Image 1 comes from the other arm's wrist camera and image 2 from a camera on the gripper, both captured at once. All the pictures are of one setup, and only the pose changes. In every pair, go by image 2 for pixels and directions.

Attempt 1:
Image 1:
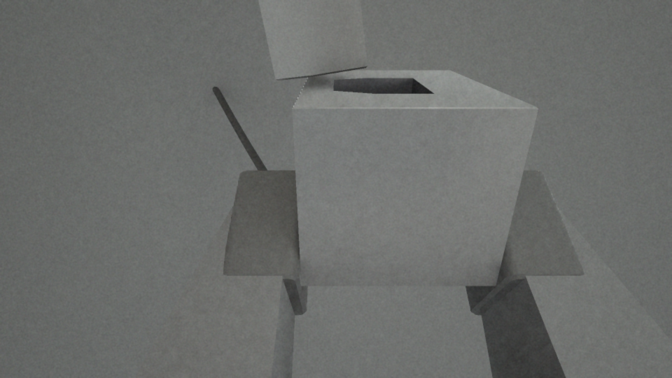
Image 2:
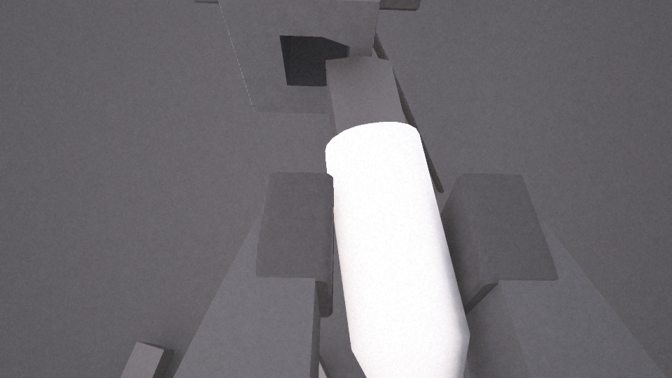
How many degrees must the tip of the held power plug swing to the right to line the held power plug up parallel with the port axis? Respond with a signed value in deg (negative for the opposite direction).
+9
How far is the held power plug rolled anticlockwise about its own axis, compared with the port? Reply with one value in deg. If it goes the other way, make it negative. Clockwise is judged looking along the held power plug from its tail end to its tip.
+2
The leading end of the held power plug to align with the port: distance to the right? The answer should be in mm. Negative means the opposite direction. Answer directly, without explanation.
-8.7
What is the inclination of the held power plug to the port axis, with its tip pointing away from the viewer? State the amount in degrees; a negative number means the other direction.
0

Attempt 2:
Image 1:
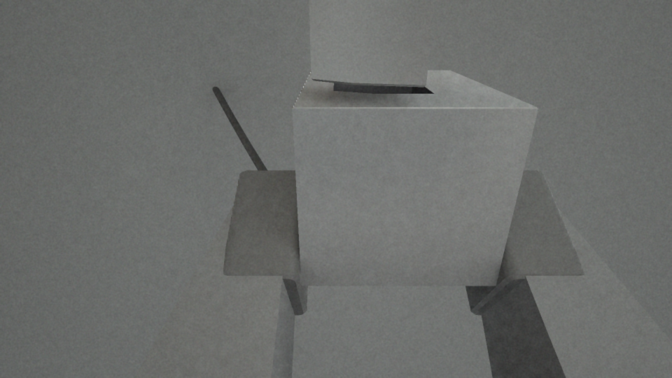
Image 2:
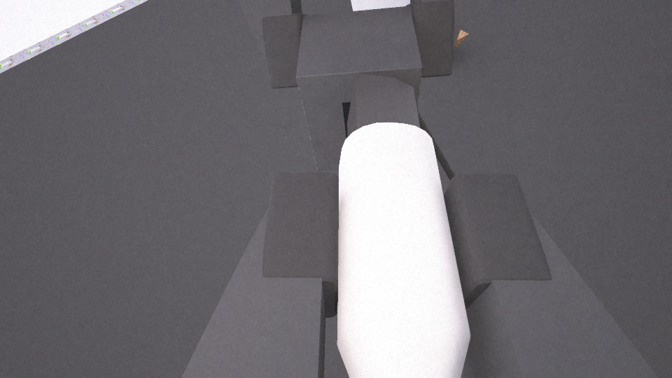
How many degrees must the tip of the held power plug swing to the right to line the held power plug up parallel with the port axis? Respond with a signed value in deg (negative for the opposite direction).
0
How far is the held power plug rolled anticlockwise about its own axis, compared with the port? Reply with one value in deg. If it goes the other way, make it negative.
-11
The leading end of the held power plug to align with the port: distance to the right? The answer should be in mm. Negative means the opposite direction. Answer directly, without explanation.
-2.3
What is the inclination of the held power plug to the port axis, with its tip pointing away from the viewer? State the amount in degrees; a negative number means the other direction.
0

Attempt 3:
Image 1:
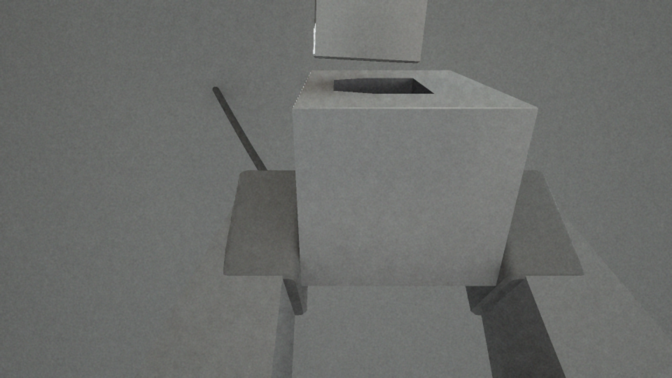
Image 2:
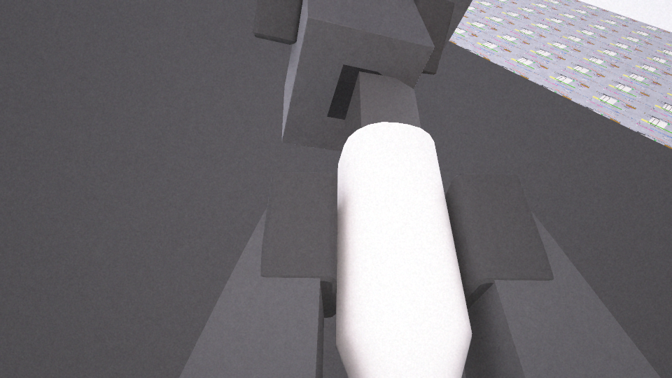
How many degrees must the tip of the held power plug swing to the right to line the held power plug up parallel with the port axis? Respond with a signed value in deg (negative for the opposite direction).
-5
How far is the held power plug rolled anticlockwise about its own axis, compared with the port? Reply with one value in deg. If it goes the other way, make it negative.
+4
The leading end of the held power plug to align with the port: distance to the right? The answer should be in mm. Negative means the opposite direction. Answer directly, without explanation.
-3.7
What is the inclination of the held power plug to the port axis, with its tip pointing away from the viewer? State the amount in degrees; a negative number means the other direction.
-3

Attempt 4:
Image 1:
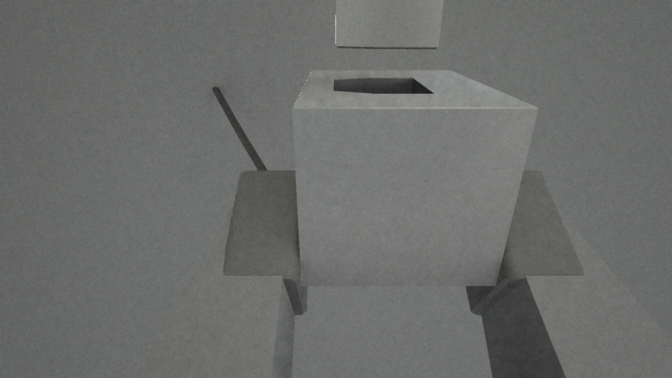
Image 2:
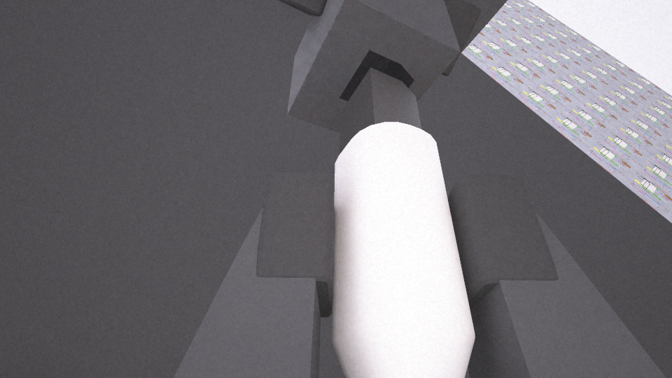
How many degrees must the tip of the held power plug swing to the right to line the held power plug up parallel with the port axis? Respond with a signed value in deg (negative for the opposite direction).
0
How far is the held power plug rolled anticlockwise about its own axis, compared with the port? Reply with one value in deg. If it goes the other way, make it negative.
0
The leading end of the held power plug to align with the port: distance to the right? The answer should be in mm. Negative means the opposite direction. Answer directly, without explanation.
+0.1
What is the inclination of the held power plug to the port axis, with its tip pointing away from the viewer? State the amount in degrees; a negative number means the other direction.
0

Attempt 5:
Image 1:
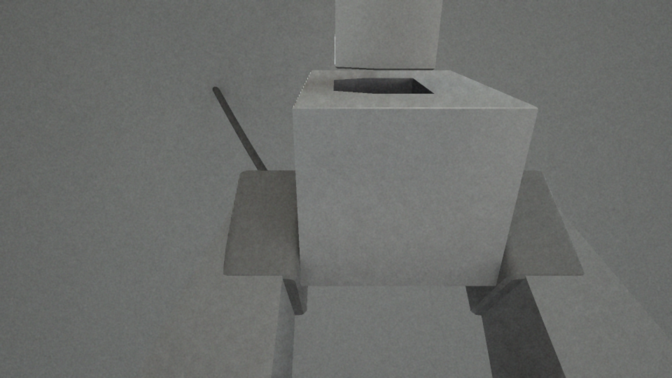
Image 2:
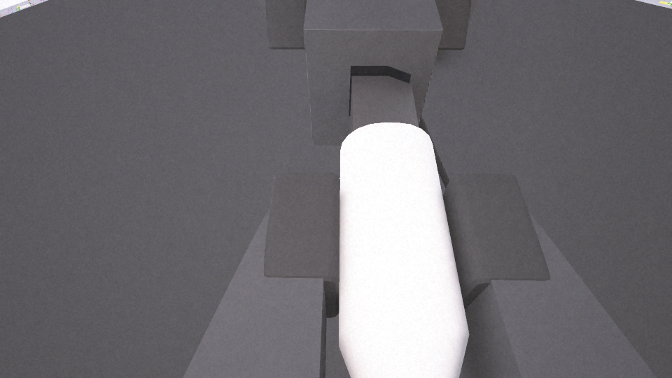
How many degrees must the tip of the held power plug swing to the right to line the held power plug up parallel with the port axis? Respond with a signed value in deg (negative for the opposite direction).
0
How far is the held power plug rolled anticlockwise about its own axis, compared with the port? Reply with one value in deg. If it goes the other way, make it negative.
0
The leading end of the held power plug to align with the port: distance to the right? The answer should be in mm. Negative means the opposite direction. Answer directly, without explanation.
0.0
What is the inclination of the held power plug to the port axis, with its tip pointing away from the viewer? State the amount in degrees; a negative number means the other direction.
0
